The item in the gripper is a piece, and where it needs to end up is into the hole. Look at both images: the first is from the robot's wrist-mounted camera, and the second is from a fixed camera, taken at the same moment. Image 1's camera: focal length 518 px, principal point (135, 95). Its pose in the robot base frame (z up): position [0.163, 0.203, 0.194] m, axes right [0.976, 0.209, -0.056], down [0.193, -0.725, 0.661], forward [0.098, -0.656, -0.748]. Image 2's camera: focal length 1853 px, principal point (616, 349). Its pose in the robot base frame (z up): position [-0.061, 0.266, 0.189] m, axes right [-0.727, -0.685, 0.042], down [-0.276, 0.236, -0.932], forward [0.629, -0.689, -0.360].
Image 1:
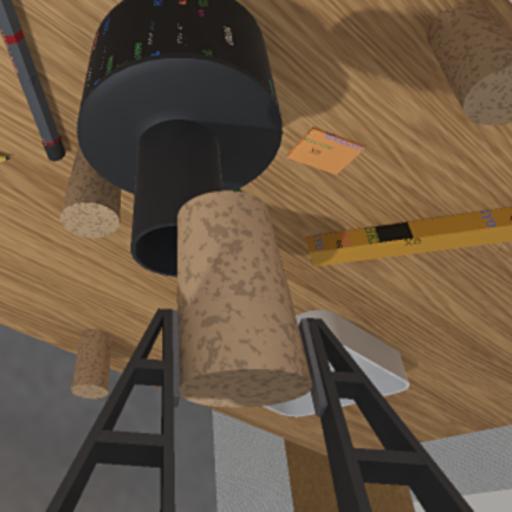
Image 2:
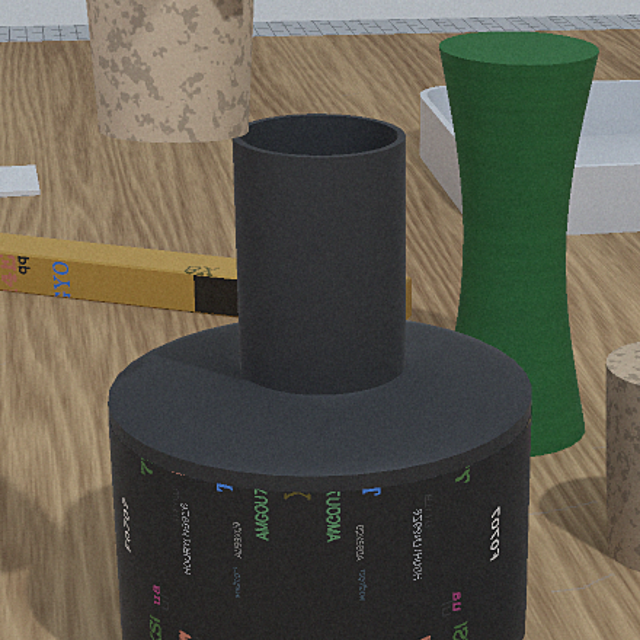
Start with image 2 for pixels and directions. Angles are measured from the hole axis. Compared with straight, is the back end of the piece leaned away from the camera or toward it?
Away from the camera
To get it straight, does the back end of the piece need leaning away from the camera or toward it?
Toward the camera
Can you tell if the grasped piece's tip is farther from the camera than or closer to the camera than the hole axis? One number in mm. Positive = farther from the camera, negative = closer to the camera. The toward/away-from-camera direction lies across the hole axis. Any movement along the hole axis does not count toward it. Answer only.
-11.8
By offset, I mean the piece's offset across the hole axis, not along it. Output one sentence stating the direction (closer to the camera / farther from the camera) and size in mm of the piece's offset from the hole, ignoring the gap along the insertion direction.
The piece is 11.8 mm closer to the camera.
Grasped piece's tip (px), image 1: (222, 216)
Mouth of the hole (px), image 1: (178, 251)
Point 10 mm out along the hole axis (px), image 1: (179, 280)
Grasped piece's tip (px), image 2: (174, 130)
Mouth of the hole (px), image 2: (319, 134)
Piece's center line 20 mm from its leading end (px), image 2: (171, 13)
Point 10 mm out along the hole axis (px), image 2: (318, 80)
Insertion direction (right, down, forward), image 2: [-0.04, 0.93, 0.36]
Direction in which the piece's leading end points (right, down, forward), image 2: [-0.04, 0.96, 0.27]
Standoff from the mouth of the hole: 4.1 mm
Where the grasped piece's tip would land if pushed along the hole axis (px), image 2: (175, 153)
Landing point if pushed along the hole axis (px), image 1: (221, 204)
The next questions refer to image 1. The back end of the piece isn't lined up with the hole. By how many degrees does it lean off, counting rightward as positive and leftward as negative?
+2°
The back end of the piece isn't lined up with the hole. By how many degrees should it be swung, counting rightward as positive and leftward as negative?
-2°
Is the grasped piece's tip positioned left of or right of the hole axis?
Right
